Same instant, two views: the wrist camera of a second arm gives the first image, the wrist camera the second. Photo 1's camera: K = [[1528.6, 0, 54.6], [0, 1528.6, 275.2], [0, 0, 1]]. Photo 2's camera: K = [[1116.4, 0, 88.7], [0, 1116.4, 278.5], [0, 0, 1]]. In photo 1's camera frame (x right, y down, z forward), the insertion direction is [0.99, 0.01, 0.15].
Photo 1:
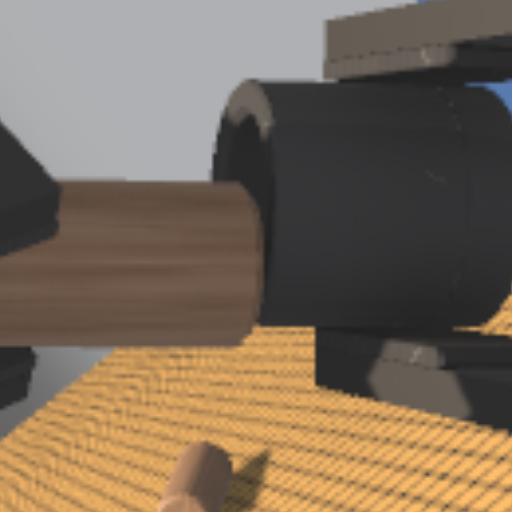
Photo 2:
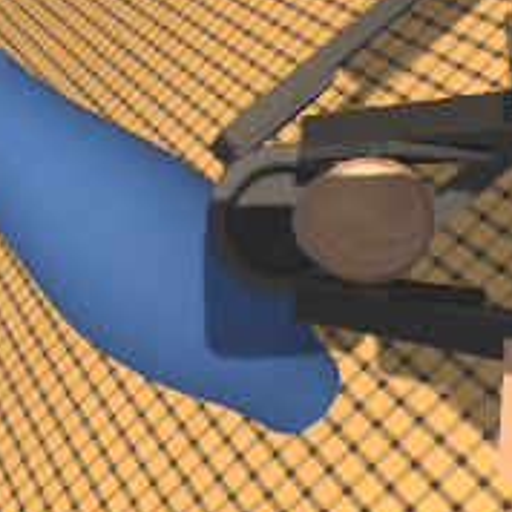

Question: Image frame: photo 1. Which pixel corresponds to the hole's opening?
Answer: [239, 203]

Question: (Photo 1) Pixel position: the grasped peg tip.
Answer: [243, 265]

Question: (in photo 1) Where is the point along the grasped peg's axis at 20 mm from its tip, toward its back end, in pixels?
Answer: [50, 263]

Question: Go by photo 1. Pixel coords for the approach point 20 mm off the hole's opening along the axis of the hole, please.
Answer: [55, 199]

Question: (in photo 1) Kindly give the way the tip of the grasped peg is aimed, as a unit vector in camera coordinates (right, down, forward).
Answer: [0.99, 0.01, 0.15]

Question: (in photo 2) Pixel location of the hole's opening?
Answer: [282, 220]

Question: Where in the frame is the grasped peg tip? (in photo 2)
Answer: [342, 219]

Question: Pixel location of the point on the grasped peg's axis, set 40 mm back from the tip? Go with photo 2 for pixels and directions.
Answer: [368, 220]

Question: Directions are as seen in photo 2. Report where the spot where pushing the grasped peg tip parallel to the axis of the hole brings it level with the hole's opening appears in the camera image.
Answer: [341, 219]

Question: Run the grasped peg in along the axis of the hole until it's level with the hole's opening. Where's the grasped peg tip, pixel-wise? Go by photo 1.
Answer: [258, 265]

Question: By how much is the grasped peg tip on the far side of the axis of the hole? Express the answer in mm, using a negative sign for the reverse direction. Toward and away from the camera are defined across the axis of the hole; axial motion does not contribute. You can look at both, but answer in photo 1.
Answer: -7.5

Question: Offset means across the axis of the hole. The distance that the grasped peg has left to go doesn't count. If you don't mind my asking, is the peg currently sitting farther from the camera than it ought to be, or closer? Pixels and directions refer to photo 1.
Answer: closer
